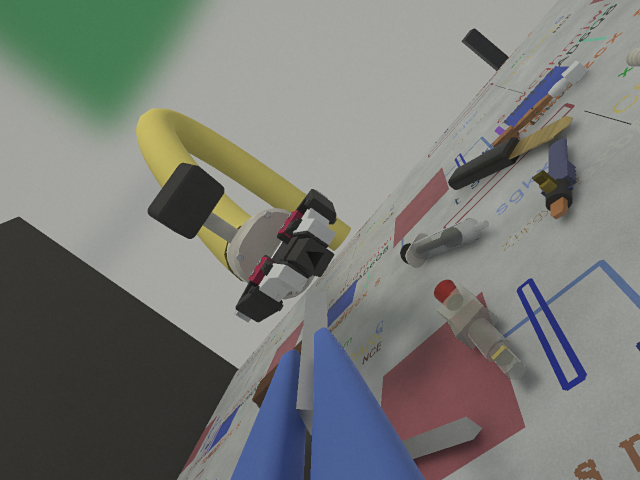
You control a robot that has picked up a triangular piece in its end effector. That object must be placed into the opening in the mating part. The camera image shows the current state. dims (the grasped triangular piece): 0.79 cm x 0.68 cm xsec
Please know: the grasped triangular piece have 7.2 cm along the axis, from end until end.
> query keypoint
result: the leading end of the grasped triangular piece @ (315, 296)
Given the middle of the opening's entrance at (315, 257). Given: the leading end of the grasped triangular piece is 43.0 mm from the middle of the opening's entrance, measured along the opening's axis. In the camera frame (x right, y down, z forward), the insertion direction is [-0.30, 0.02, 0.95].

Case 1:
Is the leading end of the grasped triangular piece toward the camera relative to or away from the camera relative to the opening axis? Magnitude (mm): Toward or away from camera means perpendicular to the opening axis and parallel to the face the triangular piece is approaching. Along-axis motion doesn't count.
Toward, 9.8 mm

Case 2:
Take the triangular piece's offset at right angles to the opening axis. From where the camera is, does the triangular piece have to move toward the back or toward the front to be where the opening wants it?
back

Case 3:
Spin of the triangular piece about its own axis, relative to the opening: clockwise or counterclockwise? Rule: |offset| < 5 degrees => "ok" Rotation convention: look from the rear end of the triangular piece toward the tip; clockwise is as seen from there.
ok

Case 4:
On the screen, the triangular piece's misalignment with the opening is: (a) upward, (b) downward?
(b) downward

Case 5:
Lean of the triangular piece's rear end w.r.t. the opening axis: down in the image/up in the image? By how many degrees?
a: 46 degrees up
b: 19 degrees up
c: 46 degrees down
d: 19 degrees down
d

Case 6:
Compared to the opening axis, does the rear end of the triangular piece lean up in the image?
No

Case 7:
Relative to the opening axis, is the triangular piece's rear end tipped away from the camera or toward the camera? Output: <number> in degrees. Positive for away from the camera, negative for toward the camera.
-14
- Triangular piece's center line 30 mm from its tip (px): (314, 331)
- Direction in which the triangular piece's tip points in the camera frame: [0.00, -0.25, 0.97]
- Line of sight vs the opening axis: 17 degrees
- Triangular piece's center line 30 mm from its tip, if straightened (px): (342, 306)
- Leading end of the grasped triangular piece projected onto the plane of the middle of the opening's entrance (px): (290, 286)
